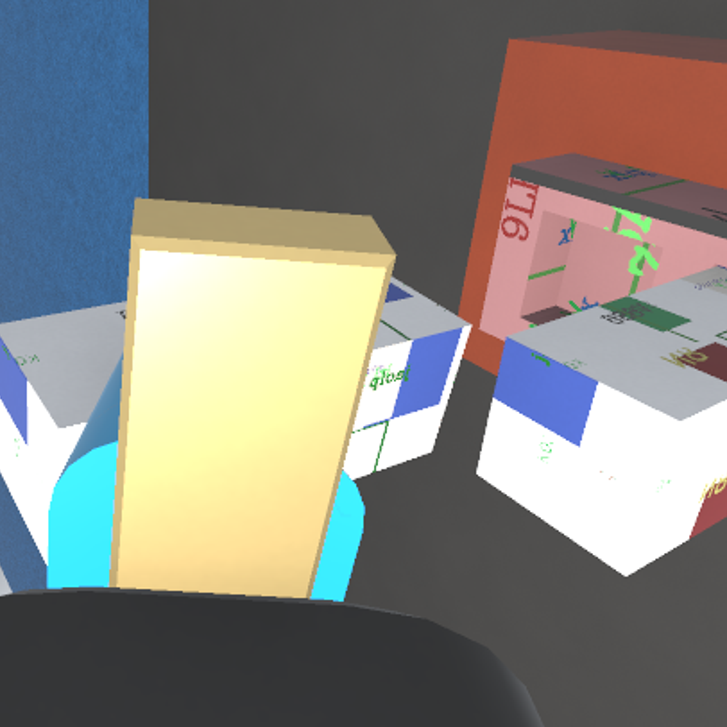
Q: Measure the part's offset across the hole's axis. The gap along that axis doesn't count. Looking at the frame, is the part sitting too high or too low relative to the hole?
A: Too low
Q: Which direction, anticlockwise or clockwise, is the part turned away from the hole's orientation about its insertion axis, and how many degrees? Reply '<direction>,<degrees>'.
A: clockwise,4.8
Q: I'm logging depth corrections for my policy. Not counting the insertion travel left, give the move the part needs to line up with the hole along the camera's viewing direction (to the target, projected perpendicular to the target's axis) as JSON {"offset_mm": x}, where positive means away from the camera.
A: {"offset_mm": 2.1}
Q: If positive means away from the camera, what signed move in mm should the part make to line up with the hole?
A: +2.1 mm
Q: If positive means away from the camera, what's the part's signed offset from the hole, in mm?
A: -2.1 mm
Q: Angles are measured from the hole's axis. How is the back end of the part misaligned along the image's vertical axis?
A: Tilted up
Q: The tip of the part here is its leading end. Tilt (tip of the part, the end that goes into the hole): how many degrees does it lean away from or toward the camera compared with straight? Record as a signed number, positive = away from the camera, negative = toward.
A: 1.7°
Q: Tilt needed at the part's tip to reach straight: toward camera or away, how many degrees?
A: Toward, 1.7°
